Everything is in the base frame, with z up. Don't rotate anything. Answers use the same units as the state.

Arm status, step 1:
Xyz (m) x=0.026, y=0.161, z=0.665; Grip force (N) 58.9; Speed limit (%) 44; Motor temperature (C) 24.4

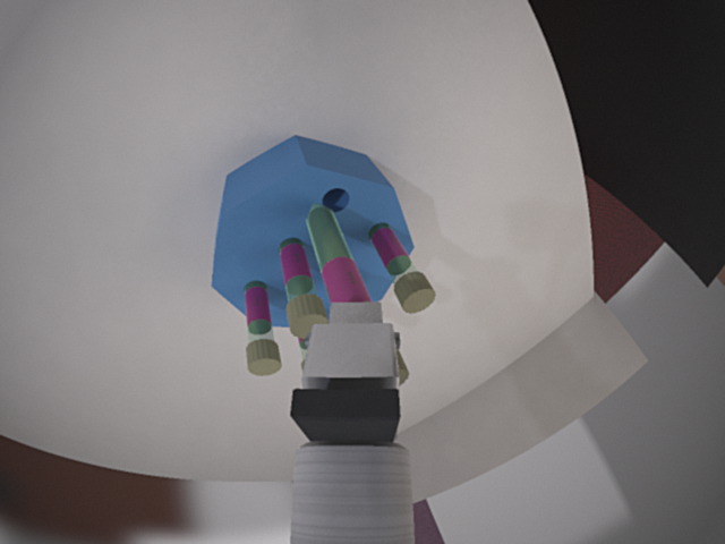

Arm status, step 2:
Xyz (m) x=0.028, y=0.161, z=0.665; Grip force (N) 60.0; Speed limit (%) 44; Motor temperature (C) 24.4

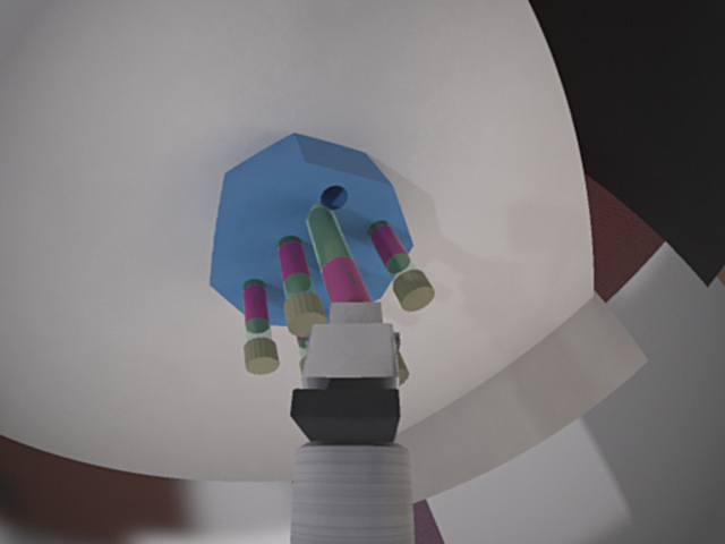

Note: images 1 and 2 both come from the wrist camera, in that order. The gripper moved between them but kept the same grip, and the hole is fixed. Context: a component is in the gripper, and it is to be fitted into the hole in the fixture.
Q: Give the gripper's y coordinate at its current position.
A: 0.161 m
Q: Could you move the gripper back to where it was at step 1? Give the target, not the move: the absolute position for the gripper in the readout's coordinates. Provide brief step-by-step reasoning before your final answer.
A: Now at x=0.028, y=0.161, z=0.665
Move by x=-0.002, y=0.000, z=0.000
x: 0.028 - 0.002 = 0.026
y: 0.161 + 0.000 = 0.161
z: 0.665 + 0.000 = 0.665
So: x=0.026, y=0.161, z=0.665
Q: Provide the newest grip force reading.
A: 60.0 N
